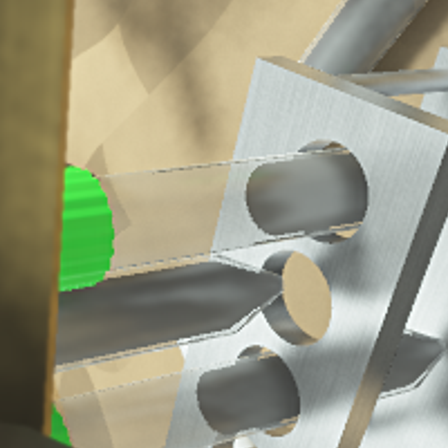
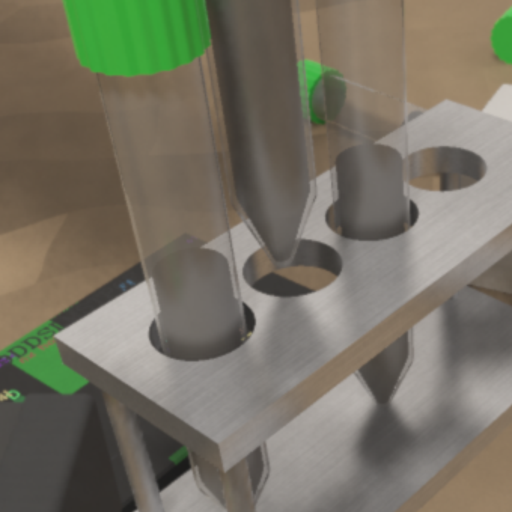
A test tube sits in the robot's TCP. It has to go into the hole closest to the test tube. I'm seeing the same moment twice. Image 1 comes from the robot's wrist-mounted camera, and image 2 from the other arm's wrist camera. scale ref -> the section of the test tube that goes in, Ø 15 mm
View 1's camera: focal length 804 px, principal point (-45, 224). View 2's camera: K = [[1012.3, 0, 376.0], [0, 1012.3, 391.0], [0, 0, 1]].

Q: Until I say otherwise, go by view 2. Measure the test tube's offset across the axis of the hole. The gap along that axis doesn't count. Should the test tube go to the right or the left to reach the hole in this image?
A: The right

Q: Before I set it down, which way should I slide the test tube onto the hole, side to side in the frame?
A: Right

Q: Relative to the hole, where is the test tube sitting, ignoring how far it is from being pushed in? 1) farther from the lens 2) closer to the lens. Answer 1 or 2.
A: 2

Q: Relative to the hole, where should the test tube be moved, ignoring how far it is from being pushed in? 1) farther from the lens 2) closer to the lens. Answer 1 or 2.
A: 1

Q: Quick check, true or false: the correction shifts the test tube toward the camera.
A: False
